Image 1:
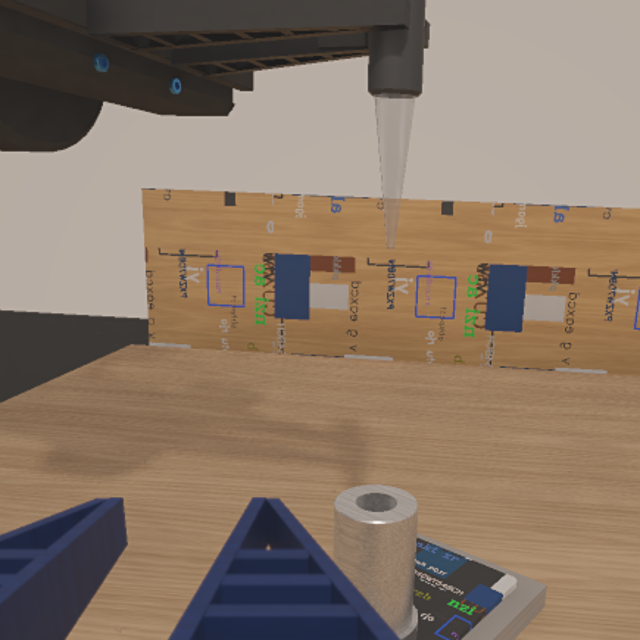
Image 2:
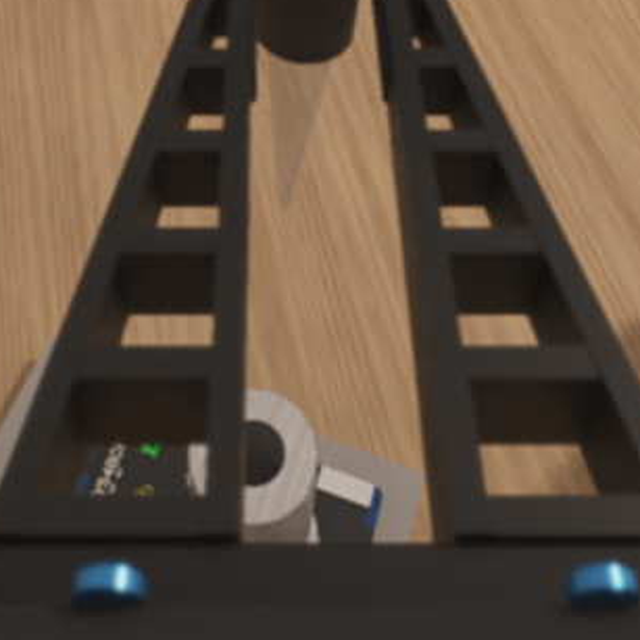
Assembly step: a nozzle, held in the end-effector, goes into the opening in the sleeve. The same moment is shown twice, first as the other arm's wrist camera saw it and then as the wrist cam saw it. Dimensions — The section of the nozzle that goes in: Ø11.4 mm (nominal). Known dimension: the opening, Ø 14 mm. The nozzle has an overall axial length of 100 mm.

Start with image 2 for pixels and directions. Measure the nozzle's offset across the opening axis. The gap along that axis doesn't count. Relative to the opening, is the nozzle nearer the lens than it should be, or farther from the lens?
Farther
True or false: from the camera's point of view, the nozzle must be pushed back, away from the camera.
False
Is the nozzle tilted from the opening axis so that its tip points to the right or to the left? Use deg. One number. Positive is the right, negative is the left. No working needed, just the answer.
-2
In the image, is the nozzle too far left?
No
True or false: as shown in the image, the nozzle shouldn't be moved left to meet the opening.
False
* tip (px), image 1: (390, 248)
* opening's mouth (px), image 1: (376, 502)
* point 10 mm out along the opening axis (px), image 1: (377, 474)
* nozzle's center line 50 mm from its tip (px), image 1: (395, 61)
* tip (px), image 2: (284, 203)
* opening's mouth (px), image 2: (253, 452)
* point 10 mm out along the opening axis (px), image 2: (254, 429)
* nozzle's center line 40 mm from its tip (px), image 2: (302, 38)
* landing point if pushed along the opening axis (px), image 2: (271, 439)
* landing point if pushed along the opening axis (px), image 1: (380, 508)
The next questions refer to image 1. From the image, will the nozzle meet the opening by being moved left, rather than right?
Yes
